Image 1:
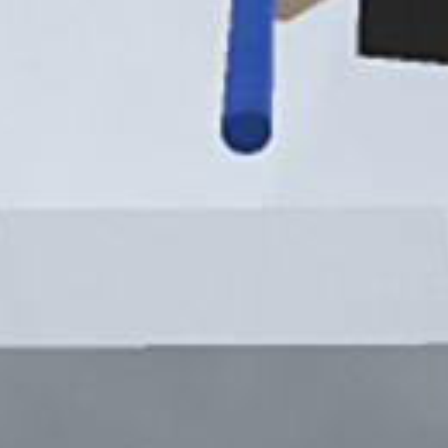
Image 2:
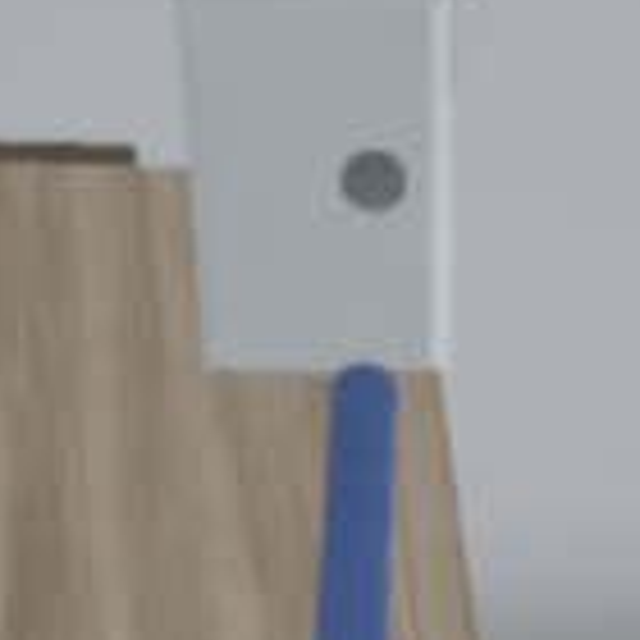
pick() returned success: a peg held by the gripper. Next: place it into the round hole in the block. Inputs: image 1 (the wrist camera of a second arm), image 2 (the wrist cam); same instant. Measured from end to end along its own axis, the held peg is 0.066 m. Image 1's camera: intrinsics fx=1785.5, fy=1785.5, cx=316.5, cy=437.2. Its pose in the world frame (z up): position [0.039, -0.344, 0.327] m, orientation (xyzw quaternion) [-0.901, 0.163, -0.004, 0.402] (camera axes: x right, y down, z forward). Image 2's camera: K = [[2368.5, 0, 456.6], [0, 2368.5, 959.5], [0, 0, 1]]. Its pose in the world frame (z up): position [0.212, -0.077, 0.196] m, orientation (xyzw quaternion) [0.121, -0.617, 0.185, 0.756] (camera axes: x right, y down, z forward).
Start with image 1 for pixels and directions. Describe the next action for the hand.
It's lined up and straight, so guide it straight in.
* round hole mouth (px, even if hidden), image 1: [241, 271]
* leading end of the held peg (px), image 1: [246, 132]
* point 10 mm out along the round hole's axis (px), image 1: [245, 220]
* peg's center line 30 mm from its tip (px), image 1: [251, 28]
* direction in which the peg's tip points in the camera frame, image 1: [0.01, 0.54, -0.84]
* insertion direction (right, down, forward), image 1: [0.01, 0.54, -0.84]
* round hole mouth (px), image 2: [373, 181]
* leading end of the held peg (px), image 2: [364, 387]
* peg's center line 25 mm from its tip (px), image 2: [353, 594]
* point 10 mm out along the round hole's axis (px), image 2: [370, 244]
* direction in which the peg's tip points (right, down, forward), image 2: [0.01, -0.75, 0.66]
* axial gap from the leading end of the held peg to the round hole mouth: 29.8 mm
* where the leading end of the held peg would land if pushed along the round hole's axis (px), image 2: [374, 185]
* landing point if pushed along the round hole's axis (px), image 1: [237, 270]
